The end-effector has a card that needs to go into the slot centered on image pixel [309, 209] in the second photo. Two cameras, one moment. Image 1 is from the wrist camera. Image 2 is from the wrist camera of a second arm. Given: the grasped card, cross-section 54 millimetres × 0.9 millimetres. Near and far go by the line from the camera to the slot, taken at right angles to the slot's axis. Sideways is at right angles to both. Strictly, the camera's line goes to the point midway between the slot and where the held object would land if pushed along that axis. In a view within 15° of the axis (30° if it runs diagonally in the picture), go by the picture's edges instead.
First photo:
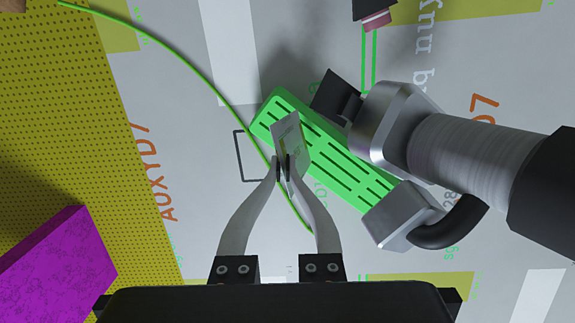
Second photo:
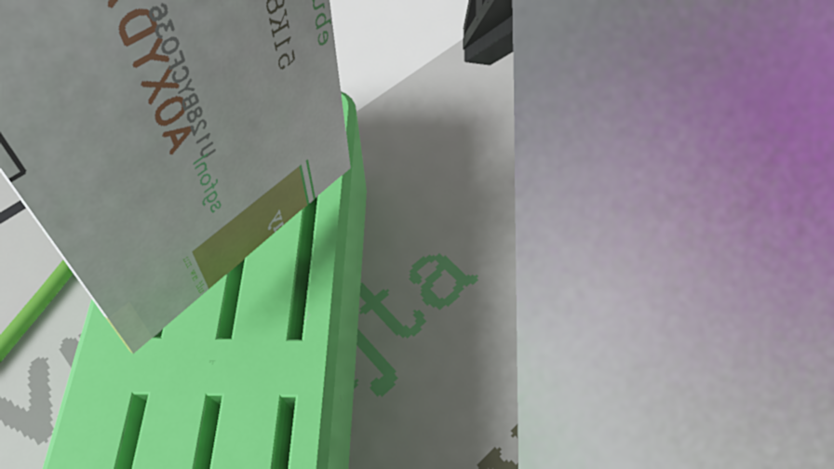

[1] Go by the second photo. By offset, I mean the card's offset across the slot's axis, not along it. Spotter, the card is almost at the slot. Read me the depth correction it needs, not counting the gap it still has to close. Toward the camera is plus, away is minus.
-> -9 mm

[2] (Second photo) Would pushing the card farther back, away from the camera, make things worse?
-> No

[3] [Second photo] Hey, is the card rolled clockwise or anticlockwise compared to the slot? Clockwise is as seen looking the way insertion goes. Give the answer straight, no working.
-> clockwise

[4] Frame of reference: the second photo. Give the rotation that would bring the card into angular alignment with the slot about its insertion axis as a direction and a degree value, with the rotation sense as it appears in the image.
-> anticlockwise 35 deg

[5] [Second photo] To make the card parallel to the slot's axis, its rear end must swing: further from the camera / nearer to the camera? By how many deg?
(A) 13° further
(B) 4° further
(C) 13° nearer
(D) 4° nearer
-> C

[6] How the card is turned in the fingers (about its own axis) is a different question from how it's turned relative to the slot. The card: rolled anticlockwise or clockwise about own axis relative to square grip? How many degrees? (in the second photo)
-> 14° anticlockwise

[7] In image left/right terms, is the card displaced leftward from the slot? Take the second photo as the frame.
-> Yes

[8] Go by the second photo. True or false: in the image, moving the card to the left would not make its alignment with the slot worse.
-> False

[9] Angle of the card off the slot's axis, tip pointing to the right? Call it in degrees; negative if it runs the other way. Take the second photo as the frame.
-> -5

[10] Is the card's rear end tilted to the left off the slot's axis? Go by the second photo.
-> no

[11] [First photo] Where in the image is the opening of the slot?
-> (298, 119)

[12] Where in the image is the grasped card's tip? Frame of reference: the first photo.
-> (304, 136)

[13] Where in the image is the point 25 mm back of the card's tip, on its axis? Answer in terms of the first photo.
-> (298, 142)

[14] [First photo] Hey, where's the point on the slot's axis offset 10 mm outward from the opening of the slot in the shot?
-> (298, 122)

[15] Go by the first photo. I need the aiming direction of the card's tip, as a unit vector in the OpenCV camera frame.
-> [0.24, -0.30, 0.92]

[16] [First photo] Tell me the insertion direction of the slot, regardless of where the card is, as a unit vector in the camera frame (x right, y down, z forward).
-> [0.05, -0.43, 0.90]

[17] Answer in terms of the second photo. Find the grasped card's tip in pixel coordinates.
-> (254, 248)

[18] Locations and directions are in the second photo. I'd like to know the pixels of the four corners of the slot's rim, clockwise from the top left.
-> (316, 104), (327, 104), (302, 339), (287, 339)

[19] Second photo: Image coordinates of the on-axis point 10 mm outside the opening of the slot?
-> (302, 183)

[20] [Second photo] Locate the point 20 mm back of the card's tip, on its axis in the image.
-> (228, 168)

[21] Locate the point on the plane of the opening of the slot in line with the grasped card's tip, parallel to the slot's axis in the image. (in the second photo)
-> (264, 267)

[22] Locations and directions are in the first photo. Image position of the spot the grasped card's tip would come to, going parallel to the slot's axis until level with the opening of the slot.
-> (304, 133)

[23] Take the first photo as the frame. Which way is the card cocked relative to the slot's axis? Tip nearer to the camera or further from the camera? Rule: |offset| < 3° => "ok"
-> further
